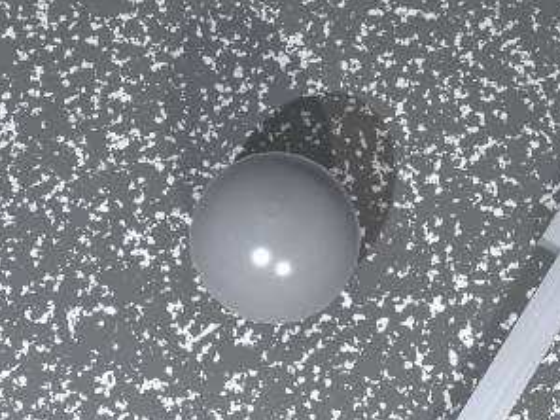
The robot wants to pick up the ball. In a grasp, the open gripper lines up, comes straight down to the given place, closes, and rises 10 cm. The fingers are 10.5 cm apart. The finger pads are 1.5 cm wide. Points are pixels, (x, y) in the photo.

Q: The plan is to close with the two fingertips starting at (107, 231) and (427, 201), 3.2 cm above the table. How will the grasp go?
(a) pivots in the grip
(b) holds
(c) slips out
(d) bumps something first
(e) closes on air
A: b
